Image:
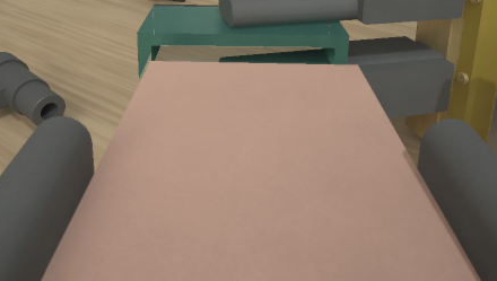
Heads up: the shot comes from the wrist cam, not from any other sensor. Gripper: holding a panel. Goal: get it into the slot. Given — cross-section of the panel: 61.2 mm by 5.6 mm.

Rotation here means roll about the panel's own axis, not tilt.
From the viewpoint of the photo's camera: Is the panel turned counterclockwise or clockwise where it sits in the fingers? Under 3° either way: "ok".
ok
